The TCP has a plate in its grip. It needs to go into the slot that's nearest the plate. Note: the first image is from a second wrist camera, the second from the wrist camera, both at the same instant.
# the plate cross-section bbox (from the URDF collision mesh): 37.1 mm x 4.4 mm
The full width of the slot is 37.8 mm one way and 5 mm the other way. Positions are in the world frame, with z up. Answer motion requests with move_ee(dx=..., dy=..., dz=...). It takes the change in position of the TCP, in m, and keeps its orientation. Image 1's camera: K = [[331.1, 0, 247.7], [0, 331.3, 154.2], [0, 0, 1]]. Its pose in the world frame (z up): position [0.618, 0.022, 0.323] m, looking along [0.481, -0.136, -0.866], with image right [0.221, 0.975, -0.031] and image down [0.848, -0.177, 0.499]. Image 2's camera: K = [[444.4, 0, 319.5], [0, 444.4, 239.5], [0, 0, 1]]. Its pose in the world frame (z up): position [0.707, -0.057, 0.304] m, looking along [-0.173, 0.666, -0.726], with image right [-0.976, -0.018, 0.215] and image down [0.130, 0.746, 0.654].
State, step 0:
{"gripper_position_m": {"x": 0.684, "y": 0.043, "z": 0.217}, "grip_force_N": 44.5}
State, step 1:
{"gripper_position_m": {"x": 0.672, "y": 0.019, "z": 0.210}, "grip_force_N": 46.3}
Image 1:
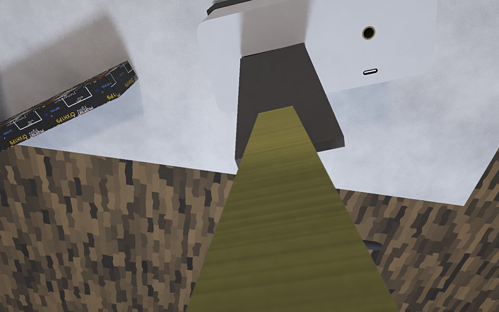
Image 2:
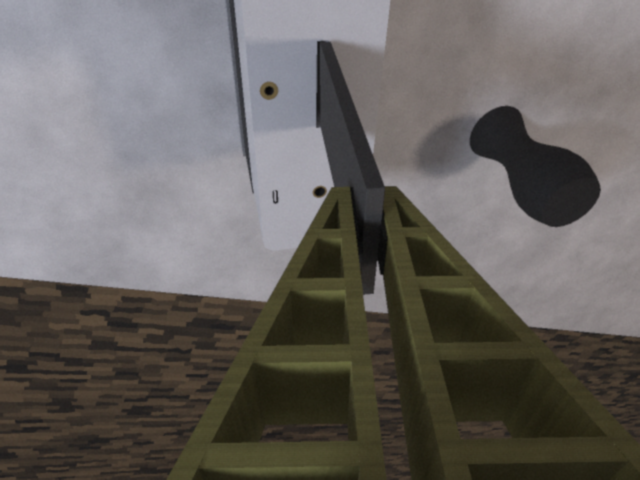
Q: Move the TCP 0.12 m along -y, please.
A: move_ee(dx=0.000, dy=-0.120, dz=0.000)

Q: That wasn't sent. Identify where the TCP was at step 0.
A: {"x": 0.684, "y": 0.043, "z": 0.217}

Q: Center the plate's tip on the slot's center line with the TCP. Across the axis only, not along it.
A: move_ee(dx=0.001, dy=0.001, dz=0.000)
